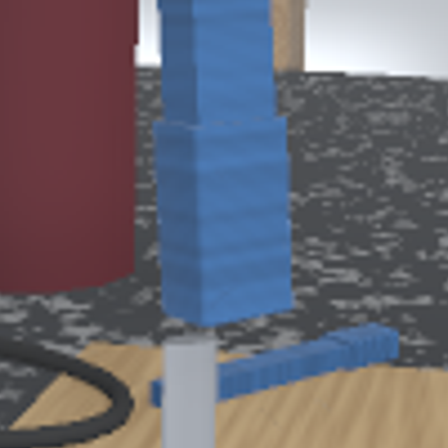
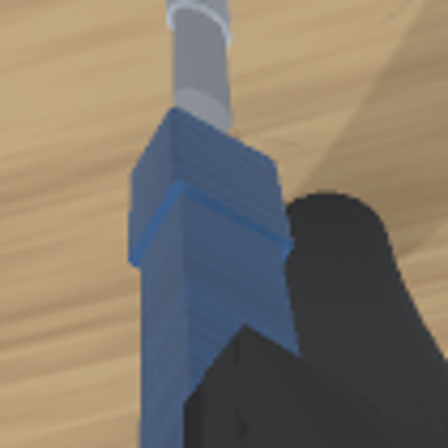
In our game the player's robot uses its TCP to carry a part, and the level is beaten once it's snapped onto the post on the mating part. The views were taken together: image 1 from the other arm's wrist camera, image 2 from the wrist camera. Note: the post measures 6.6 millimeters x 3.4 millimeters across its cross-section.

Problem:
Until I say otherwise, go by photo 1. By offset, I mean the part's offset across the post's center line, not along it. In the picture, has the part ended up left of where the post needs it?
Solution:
No
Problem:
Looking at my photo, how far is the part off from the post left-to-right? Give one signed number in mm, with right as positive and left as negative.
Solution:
+4 mm
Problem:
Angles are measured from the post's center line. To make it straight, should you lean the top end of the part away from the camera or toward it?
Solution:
toward
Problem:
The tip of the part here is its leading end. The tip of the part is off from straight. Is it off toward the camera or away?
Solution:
toward
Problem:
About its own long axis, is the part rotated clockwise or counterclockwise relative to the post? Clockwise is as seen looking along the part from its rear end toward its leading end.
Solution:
counterclockwise
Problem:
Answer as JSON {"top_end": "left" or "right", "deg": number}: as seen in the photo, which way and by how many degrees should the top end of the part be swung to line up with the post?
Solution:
{"top_end": "right", "deg": 4}
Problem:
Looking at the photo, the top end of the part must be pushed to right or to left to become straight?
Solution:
right
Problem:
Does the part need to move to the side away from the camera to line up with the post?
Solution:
Yes
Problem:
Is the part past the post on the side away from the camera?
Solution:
No
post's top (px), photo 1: x=190, y=339
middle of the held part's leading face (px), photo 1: x=227, y=312
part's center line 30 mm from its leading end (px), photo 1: x=215, y=30
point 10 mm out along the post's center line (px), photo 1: x=192, y=249
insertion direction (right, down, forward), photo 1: [-0.02, 0.93, 0.36]
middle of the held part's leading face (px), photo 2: x=202, y=169
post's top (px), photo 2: x=202, y=111
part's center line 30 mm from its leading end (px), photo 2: x=214, y=297
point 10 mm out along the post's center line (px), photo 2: x=204, y=153
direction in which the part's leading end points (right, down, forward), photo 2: [-0.02, -0.34, 0.94]
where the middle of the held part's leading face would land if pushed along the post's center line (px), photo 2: x=202, y=153
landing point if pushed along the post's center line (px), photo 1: x=226, y=345
